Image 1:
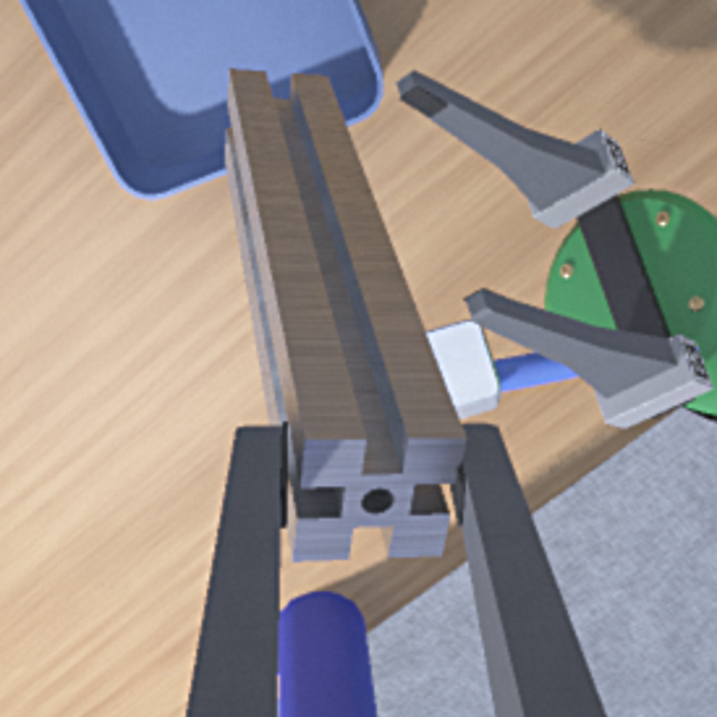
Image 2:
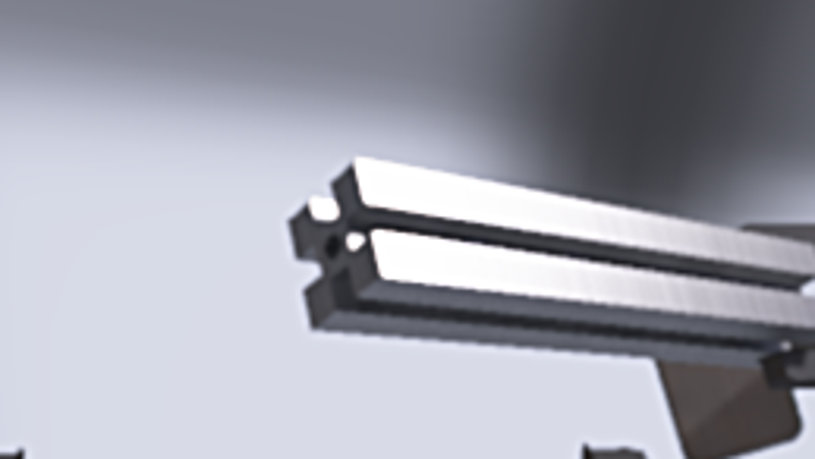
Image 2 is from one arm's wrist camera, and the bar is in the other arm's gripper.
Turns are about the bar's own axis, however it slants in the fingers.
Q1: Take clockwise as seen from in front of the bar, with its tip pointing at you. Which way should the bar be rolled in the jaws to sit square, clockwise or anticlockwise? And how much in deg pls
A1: Clockwise, 5°
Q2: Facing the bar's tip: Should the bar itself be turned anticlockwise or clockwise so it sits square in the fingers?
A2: Clockwise
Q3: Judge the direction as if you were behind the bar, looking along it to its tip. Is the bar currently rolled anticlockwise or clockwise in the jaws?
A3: Clockwise
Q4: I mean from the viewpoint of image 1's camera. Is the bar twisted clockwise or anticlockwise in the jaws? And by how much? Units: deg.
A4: Clockwise, 5°
